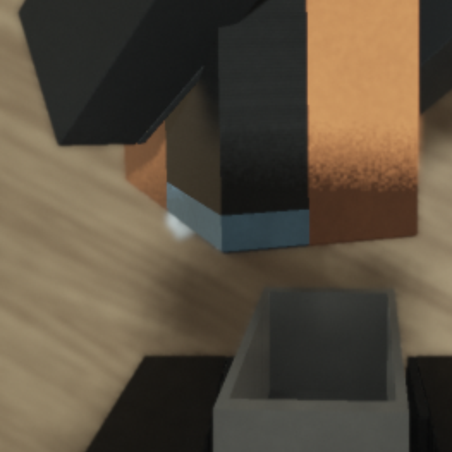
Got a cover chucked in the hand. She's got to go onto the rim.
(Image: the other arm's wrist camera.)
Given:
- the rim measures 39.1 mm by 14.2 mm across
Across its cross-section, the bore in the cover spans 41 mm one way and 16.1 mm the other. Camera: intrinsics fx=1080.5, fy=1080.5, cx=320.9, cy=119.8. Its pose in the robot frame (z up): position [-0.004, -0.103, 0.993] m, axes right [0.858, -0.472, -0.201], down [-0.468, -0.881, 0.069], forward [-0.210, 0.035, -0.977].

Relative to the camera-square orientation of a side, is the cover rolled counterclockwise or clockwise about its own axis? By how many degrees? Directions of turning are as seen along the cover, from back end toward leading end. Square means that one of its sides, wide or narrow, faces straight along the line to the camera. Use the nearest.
17.0° counterclockwise

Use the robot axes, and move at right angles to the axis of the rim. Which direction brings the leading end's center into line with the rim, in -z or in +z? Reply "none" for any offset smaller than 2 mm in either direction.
+z

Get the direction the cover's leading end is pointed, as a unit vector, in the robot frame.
[-0.48, -0.88, -0.03]

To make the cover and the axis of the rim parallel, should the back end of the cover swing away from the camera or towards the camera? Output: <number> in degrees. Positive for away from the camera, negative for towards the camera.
1.3

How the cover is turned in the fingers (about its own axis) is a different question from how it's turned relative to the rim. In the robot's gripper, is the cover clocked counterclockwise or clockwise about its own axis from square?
Clockwise

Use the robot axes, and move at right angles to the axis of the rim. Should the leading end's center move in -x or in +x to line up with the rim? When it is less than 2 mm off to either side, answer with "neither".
+x

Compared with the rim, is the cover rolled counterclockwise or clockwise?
Counterclockwise

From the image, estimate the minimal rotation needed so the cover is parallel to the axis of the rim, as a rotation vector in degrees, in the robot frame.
[-1, 1, 0]

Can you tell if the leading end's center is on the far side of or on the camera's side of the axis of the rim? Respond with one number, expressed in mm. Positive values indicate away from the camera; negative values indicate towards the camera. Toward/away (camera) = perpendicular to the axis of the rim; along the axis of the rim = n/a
17

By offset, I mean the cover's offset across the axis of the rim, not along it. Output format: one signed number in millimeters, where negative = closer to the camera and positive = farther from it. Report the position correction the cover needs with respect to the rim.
-17

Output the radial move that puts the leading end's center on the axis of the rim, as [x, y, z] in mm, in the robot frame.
[9.5, -5.3, 15.0]

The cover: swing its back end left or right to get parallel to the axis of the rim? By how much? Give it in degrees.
0.7° right
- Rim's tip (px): (321, 336)
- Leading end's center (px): (249, 206)
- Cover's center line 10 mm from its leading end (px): (248, 111)
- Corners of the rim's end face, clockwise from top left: (264, 286), (395, 288), (409, 412), (213, 409)
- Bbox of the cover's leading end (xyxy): [124, 173, 418, 255]
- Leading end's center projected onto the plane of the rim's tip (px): (250, 292)
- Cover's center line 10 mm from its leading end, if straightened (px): (249, 111)
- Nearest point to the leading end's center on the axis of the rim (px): (322, 235)
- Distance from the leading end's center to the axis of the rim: 19 mm
